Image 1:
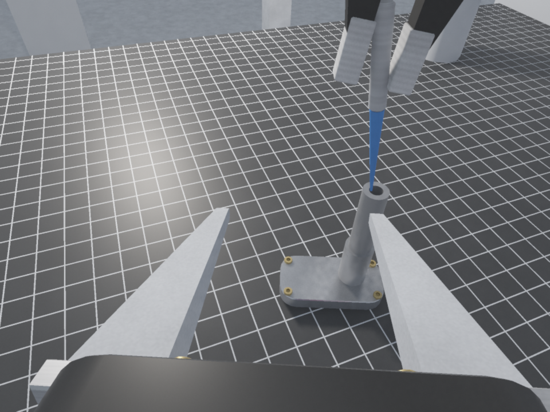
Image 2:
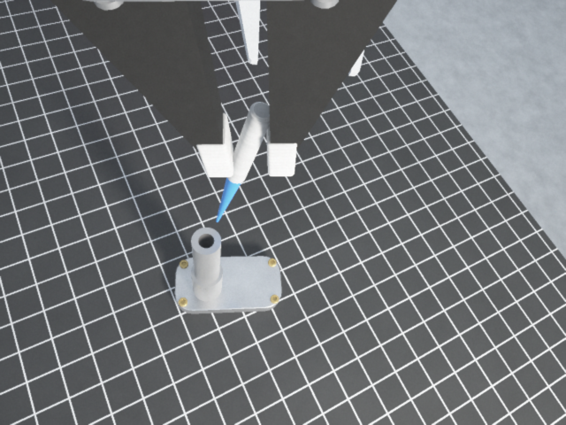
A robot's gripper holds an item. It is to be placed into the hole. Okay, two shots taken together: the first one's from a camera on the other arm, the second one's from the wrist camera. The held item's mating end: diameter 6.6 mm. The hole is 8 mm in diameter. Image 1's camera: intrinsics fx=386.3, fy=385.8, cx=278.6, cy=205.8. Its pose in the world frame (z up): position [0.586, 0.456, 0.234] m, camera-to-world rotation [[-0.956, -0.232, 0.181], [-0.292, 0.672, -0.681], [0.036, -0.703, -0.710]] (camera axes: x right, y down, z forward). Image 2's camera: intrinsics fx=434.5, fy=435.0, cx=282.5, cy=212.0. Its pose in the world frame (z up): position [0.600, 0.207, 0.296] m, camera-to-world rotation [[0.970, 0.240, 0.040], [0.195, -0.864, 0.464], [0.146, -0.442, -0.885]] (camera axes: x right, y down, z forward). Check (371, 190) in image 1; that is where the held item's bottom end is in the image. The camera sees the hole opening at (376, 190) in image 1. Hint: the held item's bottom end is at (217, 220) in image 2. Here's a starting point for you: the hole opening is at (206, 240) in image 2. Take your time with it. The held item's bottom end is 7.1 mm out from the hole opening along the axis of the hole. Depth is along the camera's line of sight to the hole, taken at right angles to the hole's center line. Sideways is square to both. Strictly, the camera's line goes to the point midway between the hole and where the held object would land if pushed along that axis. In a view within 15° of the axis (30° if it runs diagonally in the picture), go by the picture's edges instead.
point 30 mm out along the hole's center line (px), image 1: (389, 146)
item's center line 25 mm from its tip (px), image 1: (373, 150)
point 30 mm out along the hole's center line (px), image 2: (205, 214)
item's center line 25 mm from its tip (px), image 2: (225, 199)
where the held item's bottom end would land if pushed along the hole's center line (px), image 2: (217, 226)
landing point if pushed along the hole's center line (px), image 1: (368, 199)
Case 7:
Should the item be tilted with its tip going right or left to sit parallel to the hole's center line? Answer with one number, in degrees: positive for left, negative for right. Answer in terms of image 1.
9
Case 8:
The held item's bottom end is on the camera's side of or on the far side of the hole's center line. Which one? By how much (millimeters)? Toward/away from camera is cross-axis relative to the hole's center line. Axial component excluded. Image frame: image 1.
9 mm to the camera's side
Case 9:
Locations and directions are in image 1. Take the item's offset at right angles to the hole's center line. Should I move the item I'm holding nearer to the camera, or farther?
I should move it farther.
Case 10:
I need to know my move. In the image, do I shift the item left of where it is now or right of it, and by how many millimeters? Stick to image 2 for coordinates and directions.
Left of it, 5 mm
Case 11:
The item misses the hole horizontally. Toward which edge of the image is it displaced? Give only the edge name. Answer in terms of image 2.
right
